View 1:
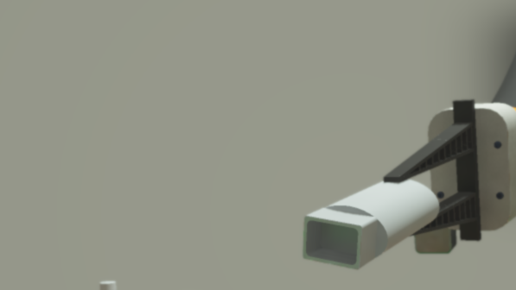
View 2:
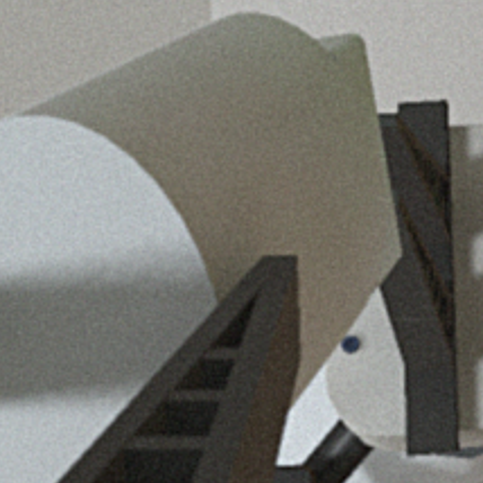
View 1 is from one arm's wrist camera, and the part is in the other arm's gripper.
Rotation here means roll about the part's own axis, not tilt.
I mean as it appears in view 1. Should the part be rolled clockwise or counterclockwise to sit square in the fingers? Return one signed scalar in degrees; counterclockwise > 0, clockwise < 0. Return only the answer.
9
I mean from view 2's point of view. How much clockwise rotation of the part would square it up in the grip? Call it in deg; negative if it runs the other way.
9
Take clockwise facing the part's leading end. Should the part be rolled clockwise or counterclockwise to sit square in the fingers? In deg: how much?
9 degrees counterclockwise
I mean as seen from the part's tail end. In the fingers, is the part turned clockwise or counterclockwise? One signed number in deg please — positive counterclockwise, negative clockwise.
9
